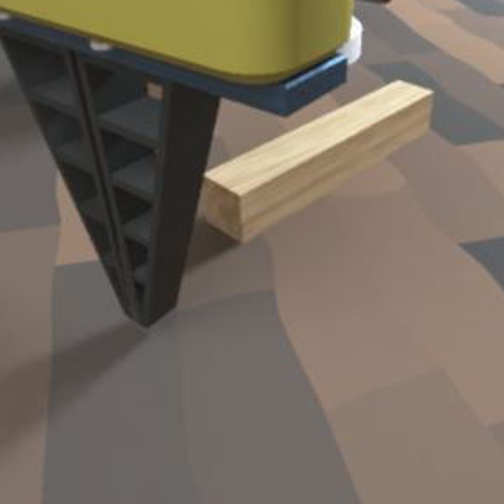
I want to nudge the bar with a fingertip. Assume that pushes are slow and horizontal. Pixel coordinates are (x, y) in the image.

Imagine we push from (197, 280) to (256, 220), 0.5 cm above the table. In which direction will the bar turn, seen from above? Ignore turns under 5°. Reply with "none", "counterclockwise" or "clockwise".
none
